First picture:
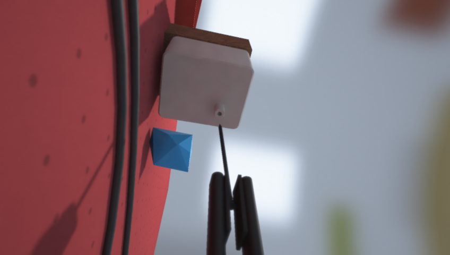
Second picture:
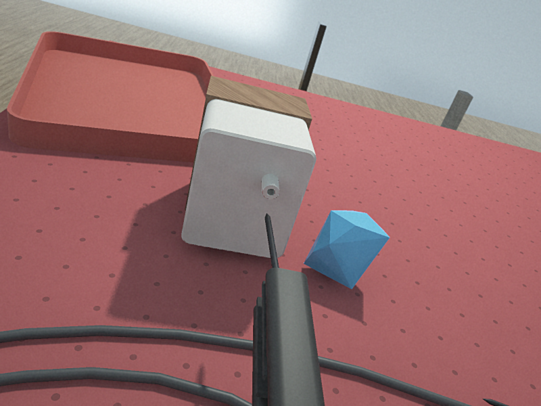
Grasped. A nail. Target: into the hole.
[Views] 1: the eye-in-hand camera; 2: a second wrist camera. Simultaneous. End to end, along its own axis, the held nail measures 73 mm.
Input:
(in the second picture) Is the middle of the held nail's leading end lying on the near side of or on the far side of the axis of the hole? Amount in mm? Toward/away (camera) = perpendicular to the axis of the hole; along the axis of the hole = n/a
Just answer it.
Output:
0.6 mm to the near side

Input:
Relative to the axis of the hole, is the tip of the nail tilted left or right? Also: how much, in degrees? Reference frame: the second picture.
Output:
3 degrees left

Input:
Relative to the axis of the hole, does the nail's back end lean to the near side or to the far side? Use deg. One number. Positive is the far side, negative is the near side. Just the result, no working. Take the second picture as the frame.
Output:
-4
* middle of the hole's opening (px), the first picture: (219, 114)
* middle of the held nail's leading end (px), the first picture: (219, 124)
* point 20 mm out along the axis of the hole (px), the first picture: (219, 128)
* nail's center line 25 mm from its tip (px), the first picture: (222, 146)
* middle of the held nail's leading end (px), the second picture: (266, 213)
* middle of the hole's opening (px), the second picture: (270, 192)
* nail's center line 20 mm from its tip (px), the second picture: (270, 237)
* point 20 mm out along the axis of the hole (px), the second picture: (272, 215)
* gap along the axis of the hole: 19.0 mm
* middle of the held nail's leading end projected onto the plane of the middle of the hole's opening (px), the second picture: (265, 191)
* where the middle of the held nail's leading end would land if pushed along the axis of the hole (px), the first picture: (219, 111)
